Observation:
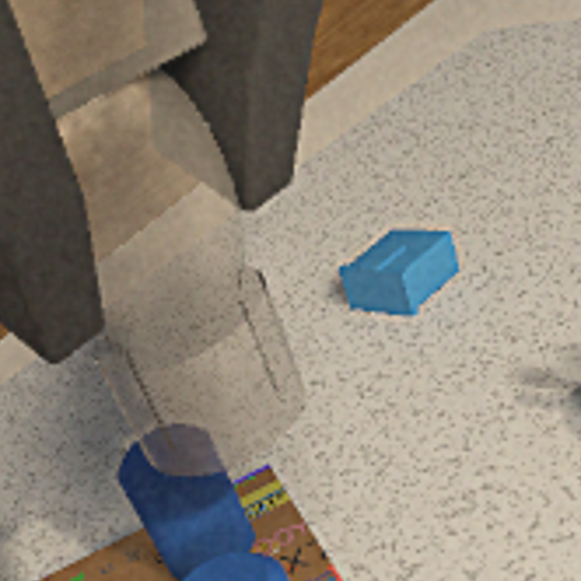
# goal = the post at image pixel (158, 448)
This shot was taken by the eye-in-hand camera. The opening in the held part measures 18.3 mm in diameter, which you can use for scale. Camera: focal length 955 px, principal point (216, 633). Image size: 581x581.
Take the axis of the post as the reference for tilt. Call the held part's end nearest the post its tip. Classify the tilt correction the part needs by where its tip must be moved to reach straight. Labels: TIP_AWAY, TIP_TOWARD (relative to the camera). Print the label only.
TIP_TOWARD
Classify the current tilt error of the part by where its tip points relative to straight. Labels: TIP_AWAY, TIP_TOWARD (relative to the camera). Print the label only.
TIP_AWAY
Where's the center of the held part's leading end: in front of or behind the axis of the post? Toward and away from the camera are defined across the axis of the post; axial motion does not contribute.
In front
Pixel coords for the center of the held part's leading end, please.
(224, 420)
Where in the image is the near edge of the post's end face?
(166, 467)
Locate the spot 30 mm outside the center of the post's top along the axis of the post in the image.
(79, 295)
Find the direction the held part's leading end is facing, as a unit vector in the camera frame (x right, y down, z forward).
[0.37, 0.65, 0.67]
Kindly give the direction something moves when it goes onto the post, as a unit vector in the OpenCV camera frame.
[0.37, 0.67, 0.64]
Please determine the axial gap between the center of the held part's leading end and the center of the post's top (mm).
9.8
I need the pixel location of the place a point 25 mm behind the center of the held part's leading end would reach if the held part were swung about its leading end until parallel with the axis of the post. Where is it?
(156, 270)
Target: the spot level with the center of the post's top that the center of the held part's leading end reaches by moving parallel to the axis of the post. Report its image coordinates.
(247, 470)
